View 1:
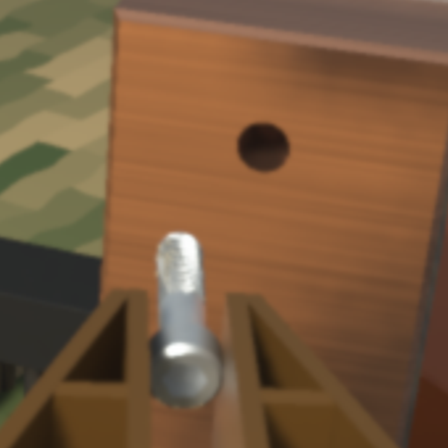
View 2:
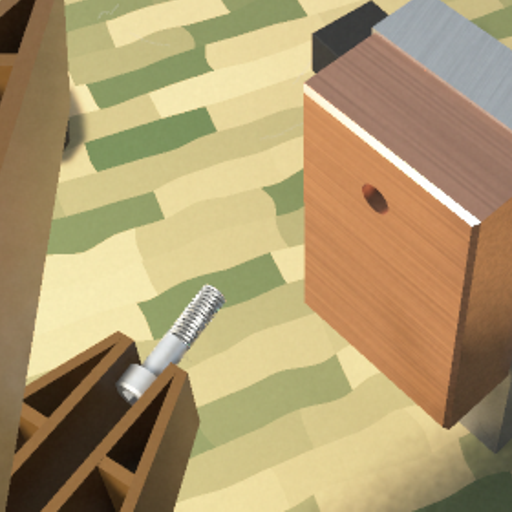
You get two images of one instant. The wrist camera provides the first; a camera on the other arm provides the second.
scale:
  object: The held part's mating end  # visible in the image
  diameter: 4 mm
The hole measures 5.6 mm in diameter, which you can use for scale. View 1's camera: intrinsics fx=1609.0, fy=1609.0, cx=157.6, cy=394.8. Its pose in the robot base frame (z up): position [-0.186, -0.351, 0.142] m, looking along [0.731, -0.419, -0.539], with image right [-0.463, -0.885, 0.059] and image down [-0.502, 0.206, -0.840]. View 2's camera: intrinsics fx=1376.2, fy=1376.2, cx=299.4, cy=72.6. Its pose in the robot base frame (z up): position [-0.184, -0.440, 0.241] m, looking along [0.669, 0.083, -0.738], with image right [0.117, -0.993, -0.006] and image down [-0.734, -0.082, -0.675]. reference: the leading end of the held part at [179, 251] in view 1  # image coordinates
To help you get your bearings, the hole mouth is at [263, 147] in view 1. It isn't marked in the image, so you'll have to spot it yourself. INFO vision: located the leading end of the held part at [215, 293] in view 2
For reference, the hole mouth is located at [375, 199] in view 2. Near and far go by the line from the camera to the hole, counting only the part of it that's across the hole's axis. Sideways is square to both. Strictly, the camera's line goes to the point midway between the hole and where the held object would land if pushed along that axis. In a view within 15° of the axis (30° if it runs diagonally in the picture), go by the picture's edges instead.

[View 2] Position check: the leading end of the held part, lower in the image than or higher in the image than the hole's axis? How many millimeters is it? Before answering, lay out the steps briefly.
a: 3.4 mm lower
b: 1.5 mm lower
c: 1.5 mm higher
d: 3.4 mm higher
Leading end at [215, 293], hole at [375, 199]
Gap along the axis ≈ 29.3 mm
Pushed straight in, it lands at [362, 180]
Its miss has a component of 22.6 px up in the image
Scale that way ≈ 6.68 px/mm
Offset = 22.6 / 6.68 = 3.4 mm
Answer: d
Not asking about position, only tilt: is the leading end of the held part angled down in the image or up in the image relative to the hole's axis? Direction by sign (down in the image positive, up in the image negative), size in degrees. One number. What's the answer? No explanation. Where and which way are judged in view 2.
-14
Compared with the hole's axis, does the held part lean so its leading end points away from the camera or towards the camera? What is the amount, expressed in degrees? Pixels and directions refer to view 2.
away, 2°
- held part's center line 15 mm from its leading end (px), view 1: [183, 351]
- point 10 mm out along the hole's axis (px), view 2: [327, 236]
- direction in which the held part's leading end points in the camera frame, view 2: [0.55, -0.67, 0.50]
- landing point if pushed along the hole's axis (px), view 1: [238, 125]
